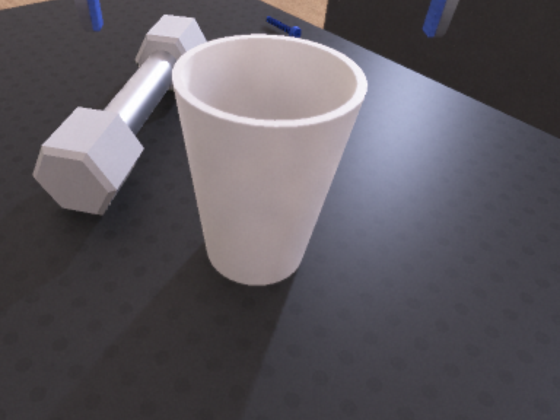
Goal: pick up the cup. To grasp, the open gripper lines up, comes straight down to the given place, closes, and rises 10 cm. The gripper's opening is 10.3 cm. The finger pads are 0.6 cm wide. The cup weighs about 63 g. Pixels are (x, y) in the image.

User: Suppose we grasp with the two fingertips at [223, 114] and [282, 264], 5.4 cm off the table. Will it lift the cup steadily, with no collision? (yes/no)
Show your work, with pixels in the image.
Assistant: Way in: clear.
The fingers overlap it by 4.2 cm from their tips.
Width at the pads: 6.7 cm
Once gripped, the pads press on it about 10° from head-on.
Weight: about 63 g
Center of mass: [260, 179], 0.8 cm horizontally from the middle of where it's gripped
The pads can hold that.
Answer: yes
